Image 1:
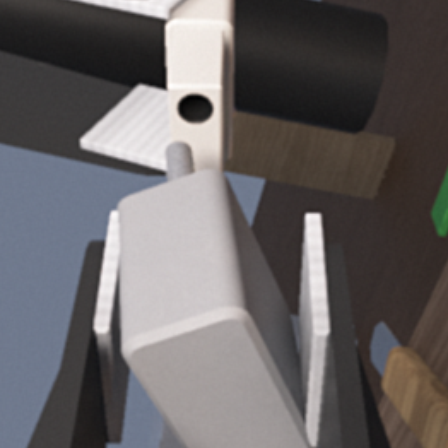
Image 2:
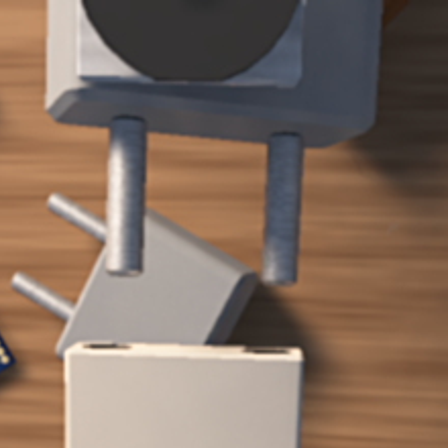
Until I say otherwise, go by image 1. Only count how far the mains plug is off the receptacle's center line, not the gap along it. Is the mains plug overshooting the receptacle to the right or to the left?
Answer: right

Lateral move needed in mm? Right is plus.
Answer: -0.9 mm

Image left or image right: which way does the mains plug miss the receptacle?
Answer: Image right

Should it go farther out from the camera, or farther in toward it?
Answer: Farther in toward the camera, 1.7 mm.

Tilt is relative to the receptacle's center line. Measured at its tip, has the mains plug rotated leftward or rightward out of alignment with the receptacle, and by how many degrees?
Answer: Leftward, 7°

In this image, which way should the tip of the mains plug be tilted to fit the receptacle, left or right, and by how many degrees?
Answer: Right, 7 degrees

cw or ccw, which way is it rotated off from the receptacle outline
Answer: ccw

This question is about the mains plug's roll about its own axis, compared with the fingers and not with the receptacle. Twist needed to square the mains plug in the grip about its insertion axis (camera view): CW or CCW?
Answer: CW
